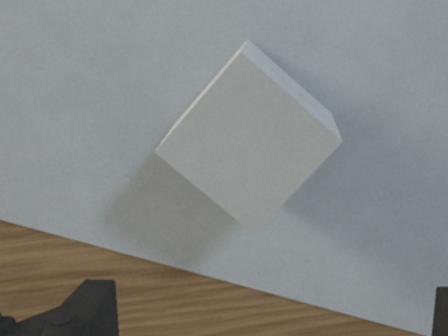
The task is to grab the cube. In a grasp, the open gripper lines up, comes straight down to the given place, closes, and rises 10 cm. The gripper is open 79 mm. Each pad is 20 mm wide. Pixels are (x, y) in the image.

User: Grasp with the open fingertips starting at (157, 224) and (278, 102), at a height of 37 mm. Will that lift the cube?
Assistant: No
